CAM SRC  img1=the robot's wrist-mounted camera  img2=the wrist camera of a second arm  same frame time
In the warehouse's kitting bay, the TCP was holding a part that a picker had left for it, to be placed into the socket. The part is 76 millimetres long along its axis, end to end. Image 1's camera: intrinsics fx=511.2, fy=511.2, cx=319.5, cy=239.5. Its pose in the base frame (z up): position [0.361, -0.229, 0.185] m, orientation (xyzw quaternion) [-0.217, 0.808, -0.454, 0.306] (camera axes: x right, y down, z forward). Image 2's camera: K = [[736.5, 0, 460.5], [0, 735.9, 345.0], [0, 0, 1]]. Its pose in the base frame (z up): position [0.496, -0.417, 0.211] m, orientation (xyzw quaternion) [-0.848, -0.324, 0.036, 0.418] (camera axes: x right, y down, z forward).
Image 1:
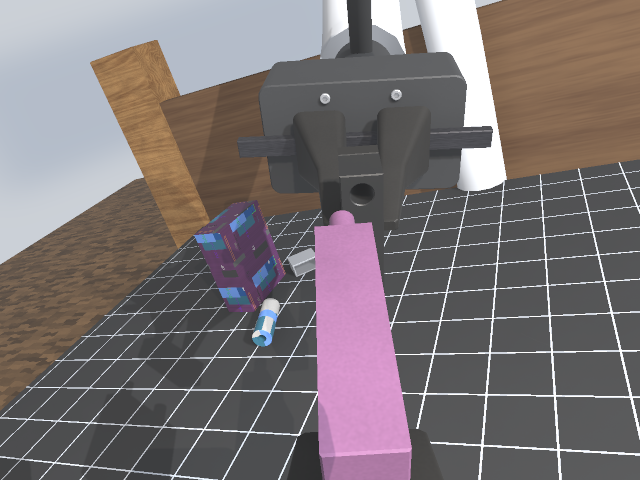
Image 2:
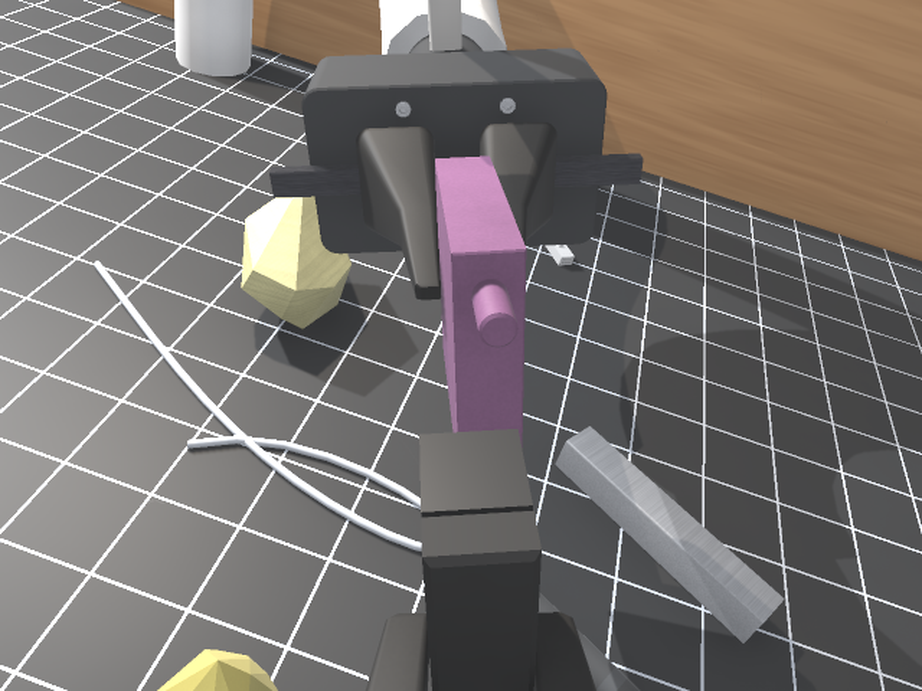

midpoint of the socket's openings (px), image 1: [363, 243]
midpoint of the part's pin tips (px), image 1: [345, 272]
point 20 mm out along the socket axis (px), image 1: [367, 278]
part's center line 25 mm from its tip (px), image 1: [350, 333]
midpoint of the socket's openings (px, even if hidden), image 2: [471, 555]
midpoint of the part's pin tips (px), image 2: [498, 421]
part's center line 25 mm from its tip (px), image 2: [484, 353]
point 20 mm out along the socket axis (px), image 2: [463, 471]
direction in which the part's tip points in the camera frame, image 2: [0.08, 0.51, -0.86]
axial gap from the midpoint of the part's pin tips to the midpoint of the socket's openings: 0.0255 m
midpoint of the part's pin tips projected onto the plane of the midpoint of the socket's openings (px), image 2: [515, 521]
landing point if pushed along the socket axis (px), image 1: [342, 227]

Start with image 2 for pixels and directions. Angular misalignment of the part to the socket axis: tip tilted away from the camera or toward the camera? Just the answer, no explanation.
toward

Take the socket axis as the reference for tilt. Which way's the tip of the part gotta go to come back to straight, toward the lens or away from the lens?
Away

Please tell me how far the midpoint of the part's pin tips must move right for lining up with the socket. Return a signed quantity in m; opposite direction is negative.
-0.0078

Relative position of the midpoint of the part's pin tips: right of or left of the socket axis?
right

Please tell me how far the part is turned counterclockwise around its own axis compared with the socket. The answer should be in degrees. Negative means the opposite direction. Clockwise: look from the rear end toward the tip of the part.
0.0

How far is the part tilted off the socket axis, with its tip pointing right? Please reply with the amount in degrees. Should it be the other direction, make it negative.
1.4

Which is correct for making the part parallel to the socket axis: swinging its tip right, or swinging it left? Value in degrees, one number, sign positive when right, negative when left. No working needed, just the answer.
-1.4

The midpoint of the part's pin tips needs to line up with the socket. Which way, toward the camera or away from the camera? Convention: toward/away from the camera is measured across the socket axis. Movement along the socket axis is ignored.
away

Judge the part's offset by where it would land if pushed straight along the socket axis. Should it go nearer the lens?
No
